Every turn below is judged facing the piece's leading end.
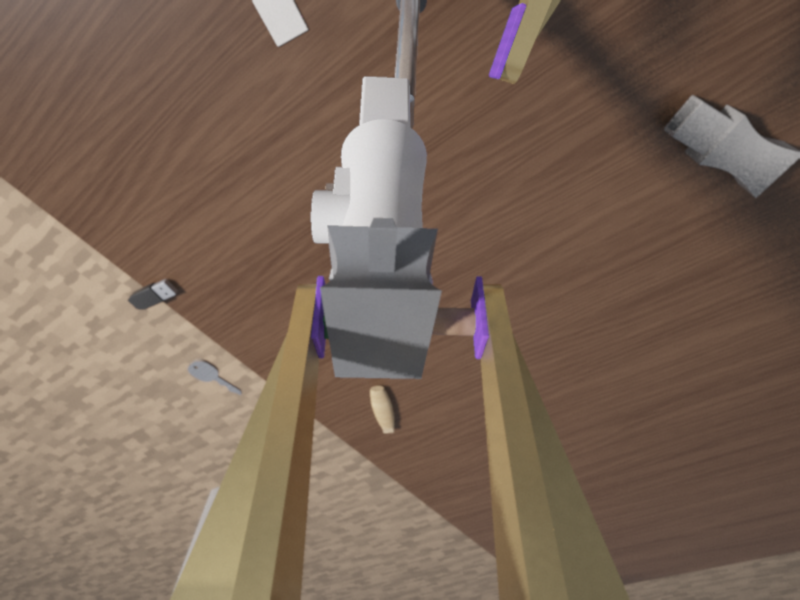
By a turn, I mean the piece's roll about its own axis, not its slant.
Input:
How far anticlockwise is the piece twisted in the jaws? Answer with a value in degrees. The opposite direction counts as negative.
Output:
3
